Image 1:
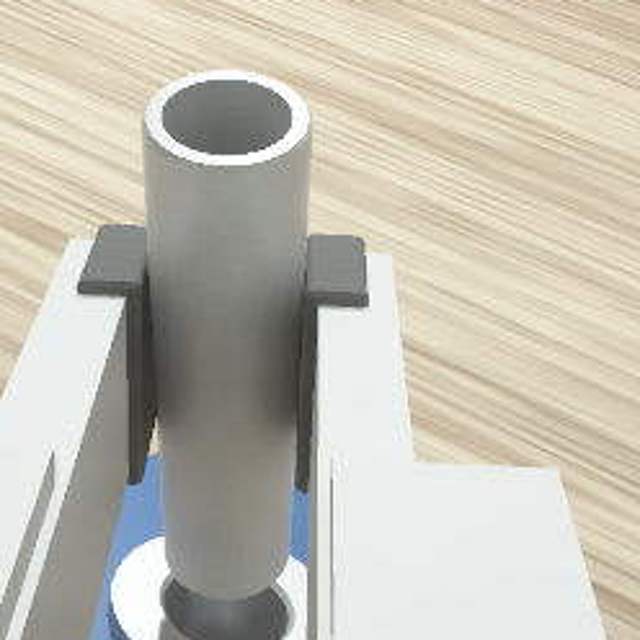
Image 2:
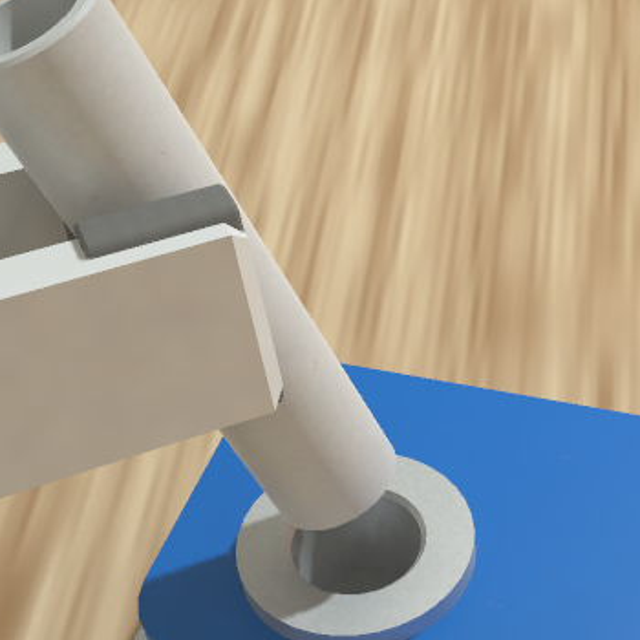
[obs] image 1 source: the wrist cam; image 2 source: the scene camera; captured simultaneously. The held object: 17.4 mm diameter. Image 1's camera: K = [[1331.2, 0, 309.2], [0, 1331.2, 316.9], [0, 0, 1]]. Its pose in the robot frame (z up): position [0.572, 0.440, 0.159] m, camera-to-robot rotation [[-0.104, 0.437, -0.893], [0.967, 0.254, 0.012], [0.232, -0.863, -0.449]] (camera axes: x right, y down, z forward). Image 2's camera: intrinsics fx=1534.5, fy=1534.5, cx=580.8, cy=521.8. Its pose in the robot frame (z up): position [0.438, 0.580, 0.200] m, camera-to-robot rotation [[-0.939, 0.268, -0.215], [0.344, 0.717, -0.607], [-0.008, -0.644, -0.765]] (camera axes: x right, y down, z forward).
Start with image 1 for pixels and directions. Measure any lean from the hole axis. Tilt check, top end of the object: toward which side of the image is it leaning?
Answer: Left
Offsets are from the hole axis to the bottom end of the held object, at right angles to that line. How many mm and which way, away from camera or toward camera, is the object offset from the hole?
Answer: 1 mm toward the camera.
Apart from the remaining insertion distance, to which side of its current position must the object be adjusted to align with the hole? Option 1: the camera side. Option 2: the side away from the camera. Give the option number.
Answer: 2
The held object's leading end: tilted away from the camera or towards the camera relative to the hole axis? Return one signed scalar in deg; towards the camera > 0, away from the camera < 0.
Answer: -18
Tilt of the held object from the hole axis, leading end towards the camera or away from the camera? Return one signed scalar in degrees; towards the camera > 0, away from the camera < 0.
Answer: -18
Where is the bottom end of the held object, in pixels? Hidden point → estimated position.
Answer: (227, 546)
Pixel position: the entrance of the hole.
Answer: (227, 604)
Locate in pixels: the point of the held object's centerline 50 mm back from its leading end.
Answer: (227, 277)
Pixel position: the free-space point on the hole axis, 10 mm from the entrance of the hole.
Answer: (242, 549)
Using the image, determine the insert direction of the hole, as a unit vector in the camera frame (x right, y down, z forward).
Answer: [-0.23, 0.86, 0.45]
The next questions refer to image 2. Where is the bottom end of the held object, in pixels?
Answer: (337, 480)
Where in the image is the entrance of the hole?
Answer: (355, 539)
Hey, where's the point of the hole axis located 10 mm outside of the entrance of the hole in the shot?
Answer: (346, 491)
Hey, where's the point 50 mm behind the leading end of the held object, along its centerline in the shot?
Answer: (137, 188)
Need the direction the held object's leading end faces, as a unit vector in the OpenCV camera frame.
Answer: [0.34, 0.64, 0.69]
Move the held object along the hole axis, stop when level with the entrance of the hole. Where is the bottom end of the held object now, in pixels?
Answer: (346, 529)
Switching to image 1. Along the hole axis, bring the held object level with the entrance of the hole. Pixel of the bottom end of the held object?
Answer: (212, 603)
